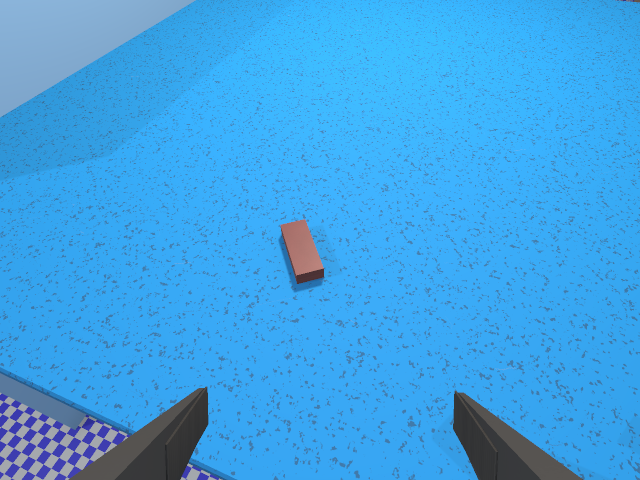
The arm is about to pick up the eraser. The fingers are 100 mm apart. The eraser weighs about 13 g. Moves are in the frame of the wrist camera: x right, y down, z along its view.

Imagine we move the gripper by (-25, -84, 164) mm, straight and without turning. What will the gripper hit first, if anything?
Nothing
